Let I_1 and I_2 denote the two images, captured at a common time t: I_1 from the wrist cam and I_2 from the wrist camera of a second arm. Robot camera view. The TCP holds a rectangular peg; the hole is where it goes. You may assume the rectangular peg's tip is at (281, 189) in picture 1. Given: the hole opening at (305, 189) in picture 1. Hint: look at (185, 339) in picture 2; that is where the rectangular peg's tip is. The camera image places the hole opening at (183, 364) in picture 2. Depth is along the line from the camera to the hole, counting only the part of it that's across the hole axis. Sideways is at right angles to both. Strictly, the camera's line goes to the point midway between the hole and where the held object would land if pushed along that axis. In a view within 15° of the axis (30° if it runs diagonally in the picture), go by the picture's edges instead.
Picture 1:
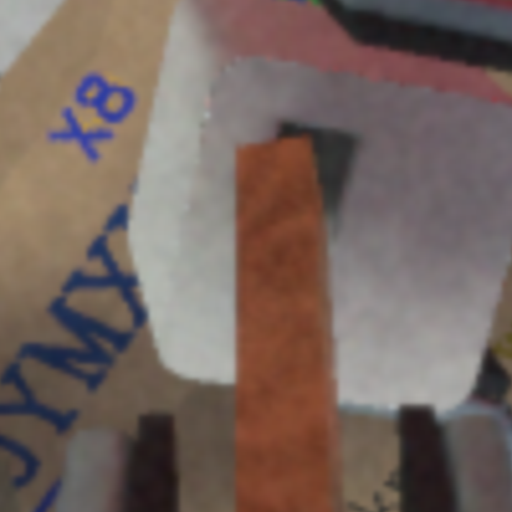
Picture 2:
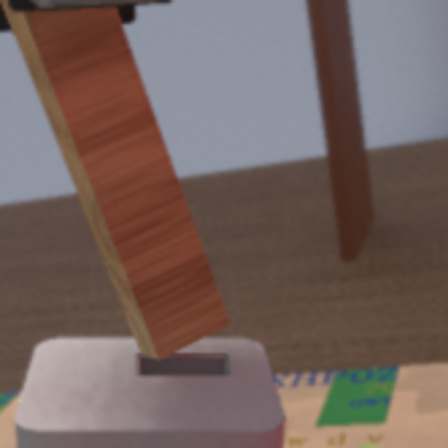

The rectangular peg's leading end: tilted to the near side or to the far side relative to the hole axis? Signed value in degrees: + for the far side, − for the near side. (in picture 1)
-14
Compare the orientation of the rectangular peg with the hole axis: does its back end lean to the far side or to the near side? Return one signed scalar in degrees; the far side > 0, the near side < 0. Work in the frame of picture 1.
+14
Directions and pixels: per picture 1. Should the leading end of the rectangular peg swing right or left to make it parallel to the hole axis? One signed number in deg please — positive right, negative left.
-16
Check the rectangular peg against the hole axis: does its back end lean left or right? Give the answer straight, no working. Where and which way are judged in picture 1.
Left
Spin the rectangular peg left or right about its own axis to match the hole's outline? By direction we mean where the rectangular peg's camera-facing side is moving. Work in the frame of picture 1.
Right
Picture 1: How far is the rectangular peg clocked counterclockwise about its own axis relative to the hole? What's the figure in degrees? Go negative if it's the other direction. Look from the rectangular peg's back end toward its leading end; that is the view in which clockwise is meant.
+24
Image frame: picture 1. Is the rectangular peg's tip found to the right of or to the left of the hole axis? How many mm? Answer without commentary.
Left, 1 mm
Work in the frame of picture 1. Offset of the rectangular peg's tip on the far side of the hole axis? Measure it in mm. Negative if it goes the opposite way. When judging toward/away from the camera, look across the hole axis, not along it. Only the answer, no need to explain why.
-2
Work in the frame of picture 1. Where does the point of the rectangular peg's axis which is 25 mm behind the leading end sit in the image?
(290, 438)
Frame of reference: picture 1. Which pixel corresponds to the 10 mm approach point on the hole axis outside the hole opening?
(331, 234)
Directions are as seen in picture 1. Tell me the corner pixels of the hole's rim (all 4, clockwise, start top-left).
(281, 122), (358, 136), (328, 253), (253, 241)
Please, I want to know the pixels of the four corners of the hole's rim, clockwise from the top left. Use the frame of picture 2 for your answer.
(140, 354), (224, 354), (228, 374), (139, 374)
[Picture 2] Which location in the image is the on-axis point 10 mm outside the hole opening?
(184, 270)
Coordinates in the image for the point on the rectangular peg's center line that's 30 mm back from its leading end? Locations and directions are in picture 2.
(77, 54)
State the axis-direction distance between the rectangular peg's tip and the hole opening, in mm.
2 mm
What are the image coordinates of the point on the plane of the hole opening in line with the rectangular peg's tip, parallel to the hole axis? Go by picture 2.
(184, 356)
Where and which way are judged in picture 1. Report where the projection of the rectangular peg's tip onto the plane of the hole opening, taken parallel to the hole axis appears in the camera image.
(277, 181)
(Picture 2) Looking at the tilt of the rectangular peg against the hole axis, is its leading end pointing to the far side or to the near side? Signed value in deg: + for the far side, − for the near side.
-3
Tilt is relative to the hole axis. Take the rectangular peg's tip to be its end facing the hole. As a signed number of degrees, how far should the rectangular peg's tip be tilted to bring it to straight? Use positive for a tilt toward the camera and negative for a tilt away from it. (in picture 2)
-3°
